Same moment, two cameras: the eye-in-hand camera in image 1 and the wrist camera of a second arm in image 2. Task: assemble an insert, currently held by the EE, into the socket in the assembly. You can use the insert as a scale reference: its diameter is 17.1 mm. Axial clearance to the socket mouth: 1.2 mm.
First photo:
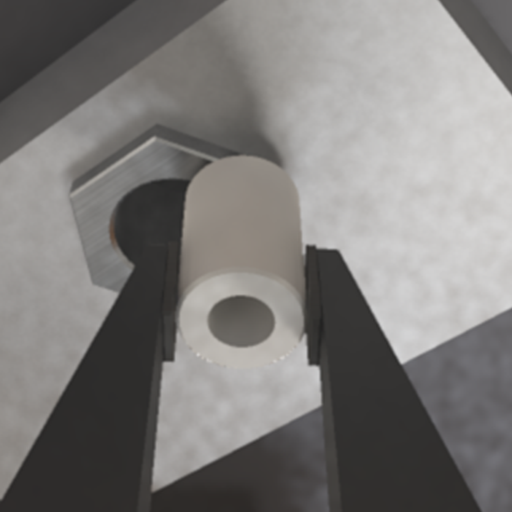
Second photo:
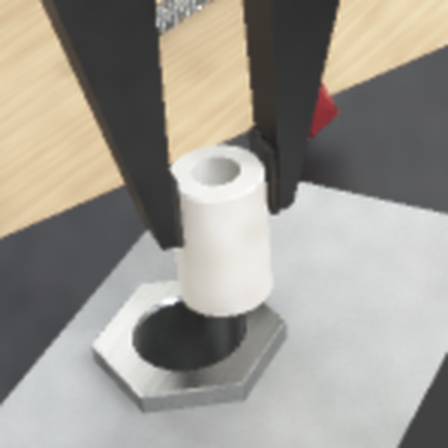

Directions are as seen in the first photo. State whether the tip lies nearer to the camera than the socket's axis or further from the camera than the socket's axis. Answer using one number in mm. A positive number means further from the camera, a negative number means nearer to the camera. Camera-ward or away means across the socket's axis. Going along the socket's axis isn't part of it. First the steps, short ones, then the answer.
The first photo: tip at [242, 203], socket at [174, 233]
The second photo: tip at [226, 285], socket at [189, 331]
Let g be the gap along the axis, d the offset away from the first photo's camera, and s the offset to the right in the first photo
s ≈ 9.8 mm
In the first photo it looks -5.7 mm out along the axis: 0.6 g + 0.8 d - 0.04 s = -5.7
In the second photo it looks 7.4 mm out along the axis: 0.75 g - 0.65 d + 0.16 s = 7.4
Solving: g = 1.2 mm, d = -7.6 mm
So: -7.6
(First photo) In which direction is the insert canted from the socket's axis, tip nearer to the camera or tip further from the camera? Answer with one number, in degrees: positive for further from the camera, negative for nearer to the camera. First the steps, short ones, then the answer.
If it were straight, the insert would be seen about 35° from end-on
It's seen about 35° from end-on
Its rear end leans 35 - 35 = 0°
So: 0
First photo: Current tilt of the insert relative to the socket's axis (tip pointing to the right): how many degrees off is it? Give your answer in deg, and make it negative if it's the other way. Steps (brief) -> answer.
Tip at [242, 203]
20 mm back along its center line: [241, 289]
If it were straight, that would be at [238, 289]
The difference has a component of 2.8 px to the right
At about 7.48 px/mm, that's 2.8 / 7.48 = 0.4 mm
Its rear end leans asin(0.4 / 20) = 1° that way, so its tip points to the left
So: -1
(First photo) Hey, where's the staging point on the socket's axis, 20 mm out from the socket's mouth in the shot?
[163, 319]
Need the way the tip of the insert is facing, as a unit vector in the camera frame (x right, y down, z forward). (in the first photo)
[0.07, -0.51, 0.86]
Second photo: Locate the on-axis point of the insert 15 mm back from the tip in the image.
[220, 222]
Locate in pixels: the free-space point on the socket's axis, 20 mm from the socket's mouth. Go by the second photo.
[178, 246]
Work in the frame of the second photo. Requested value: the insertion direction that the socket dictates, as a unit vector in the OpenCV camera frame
[0.00, 0.84, 0.55]
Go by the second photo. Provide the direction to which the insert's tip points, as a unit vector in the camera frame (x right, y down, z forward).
[-0.01, 0.84, 0.54]
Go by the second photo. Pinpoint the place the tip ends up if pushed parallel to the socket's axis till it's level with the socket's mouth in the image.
[226, 290]
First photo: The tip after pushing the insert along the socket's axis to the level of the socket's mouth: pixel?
[242, 199]
